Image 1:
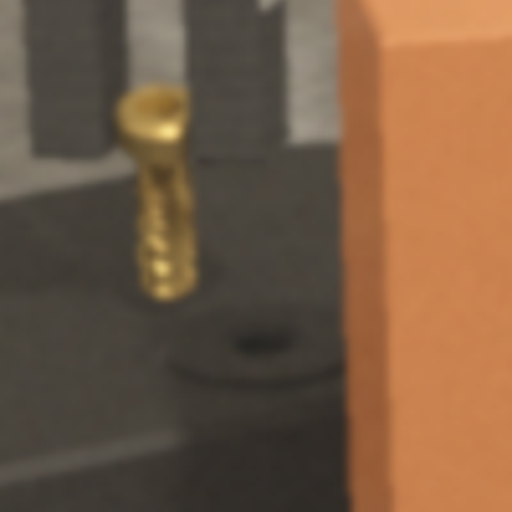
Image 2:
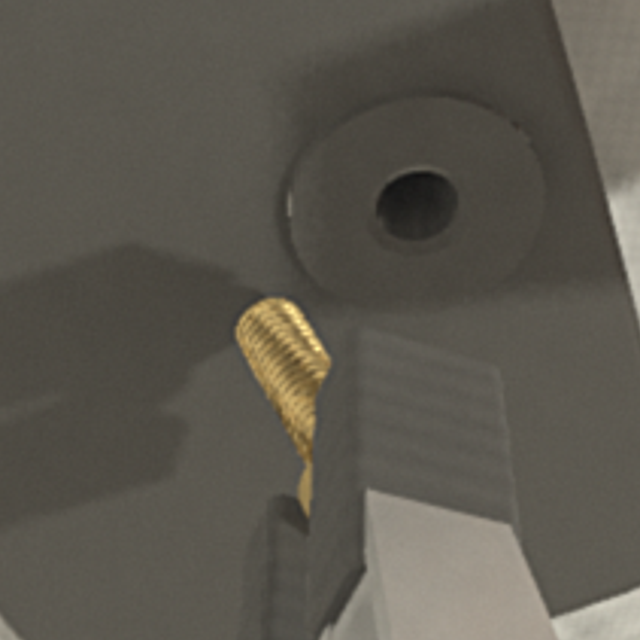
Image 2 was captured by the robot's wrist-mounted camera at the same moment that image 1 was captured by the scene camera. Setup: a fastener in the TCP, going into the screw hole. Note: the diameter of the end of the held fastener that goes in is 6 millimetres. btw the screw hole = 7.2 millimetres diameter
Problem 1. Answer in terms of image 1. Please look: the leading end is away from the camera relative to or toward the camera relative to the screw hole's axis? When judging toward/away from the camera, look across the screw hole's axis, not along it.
away
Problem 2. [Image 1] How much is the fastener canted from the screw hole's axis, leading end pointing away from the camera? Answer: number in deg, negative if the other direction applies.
17
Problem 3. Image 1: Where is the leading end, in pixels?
(169, 281)
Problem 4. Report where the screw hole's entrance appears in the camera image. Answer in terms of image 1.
(263, 339)
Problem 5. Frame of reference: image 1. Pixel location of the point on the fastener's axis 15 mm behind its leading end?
(162, 172)
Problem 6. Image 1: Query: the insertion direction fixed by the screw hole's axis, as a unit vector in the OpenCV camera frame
[0.04, 0.91, 0.41]
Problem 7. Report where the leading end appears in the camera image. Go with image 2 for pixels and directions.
(267, 324)
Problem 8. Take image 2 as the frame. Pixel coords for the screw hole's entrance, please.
(419, 212)
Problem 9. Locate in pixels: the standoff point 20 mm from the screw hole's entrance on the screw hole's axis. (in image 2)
(462, 365)
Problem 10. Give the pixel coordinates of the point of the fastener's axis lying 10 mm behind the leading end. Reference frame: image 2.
(310, 397)
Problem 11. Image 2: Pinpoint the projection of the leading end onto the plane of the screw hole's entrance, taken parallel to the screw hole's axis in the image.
(266, 309)
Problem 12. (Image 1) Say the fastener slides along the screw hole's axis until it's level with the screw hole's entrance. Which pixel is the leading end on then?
(170, 300)
